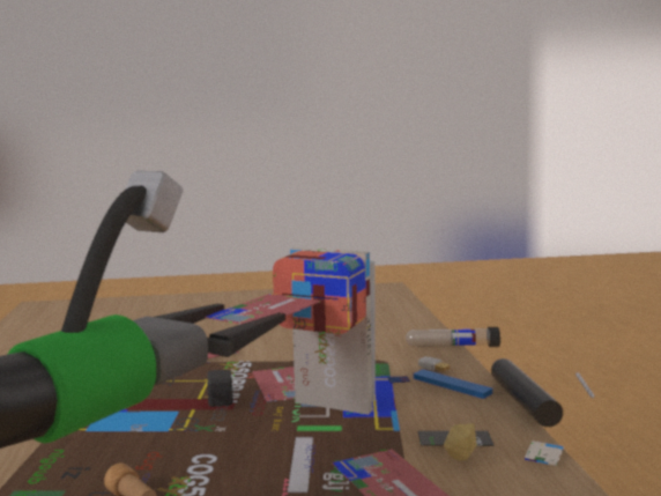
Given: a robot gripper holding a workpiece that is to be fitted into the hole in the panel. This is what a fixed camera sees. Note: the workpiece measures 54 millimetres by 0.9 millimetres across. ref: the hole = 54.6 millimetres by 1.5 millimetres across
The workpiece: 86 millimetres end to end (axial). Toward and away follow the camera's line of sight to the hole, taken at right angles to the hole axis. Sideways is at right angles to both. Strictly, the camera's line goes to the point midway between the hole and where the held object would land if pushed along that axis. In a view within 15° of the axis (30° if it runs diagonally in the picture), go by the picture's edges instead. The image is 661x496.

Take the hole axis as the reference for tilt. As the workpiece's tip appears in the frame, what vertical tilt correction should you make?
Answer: Tip tilted up
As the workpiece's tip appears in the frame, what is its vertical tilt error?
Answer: Tip tilted down
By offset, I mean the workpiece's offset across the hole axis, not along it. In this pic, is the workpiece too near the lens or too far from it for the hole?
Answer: Too far
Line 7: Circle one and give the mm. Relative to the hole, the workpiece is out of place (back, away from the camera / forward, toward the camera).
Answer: Back, away from the camera, 10.0 mm
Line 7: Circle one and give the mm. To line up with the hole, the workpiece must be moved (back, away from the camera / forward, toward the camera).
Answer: Forward, toward the camera, 10.0 mm
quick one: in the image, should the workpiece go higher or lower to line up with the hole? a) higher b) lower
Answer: b
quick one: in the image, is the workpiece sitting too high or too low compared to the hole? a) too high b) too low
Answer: a
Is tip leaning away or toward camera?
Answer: toward
